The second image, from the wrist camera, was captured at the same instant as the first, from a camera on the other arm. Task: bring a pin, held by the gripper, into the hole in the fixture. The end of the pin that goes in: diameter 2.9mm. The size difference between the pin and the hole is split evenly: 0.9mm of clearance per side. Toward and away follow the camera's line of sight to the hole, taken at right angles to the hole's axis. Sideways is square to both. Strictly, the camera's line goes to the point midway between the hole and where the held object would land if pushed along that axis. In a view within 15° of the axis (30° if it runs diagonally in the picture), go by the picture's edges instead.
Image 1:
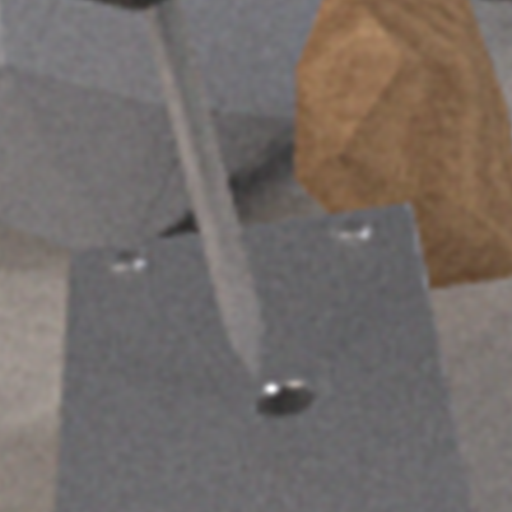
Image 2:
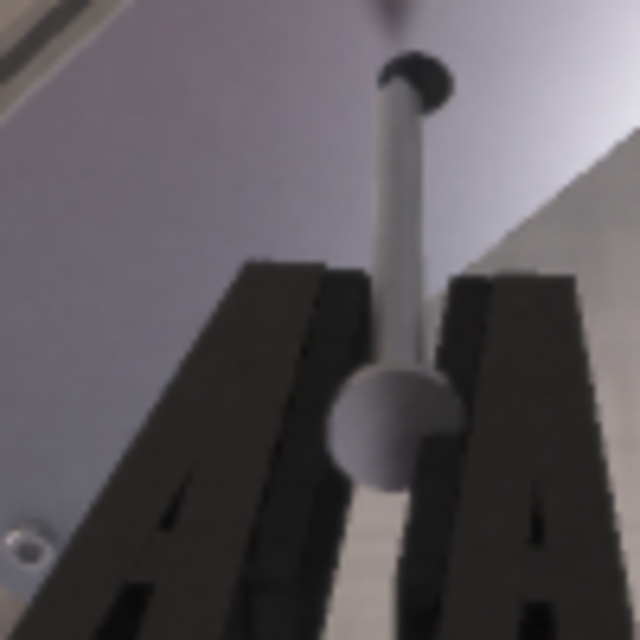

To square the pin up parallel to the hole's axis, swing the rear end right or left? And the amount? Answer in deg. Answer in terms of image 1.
Right, 1 degree

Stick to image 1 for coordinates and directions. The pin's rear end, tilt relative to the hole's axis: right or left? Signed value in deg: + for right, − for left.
-1

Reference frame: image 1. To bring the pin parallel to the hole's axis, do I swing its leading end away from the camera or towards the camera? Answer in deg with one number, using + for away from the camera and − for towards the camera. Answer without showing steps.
13

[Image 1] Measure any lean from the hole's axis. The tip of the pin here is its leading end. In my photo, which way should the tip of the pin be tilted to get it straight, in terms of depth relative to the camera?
Away from the camera

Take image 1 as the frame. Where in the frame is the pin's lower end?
(257,379)

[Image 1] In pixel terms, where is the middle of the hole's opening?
(285,399)

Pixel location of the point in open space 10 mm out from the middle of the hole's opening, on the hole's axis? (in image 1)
(261,291)

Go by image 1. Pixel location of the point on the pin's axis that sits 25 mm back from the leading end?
(178,70)

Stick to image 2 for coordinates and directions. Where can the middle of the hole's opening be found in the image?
(416,85)

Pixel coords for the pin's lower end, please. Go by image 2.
(397,79)

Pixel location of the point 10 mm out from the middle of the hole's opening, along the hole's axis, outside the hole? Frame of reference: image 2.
(397,166)

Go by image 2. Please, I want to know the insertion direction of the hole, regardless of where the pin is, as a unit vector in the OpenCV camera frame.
[0.01, -0.43, 0.90]

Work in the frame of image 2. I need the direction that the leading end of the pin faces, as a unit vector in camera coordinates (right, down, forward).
[-0.12, -0.26, 0.96]

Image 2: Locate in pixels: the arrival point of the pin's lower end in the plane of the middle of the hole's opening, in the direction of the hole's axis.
(401,64)

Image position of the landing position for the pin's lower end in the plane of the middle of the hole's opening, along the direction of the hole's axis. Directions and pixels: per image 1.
(262,400)

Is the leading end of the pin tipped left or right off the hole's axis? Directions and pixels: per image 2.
Left

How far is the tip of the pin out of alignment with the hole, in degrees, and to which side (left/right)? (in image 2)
5 degrees, left

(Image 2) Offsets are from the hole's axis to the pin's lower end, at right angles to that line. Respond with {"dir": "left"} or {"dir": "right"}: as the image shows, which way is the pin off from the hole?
{"dir": "left"}
